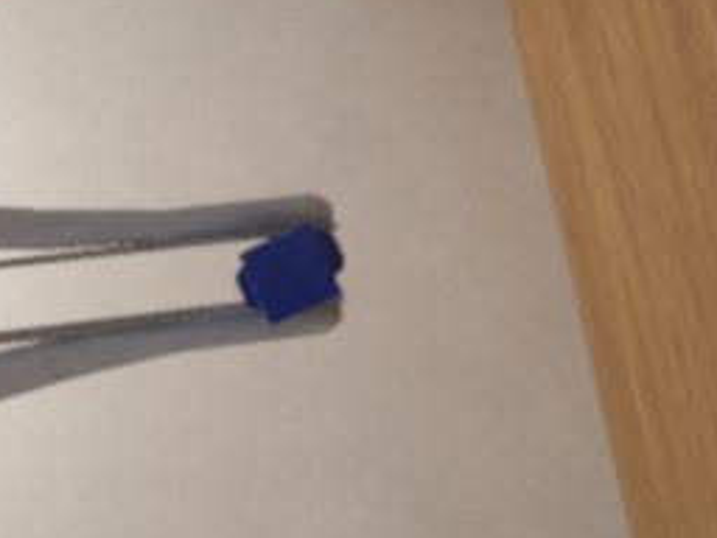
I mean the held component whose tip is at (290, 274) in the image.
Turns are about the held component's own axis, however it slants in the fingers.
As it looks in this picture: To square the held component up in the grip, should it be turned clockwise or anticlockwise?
Clockwise

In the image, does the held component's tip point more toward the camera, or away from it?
Toward

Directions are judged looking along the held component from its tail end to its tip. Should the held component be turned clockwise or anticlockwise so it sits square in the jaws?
Anticlockwise
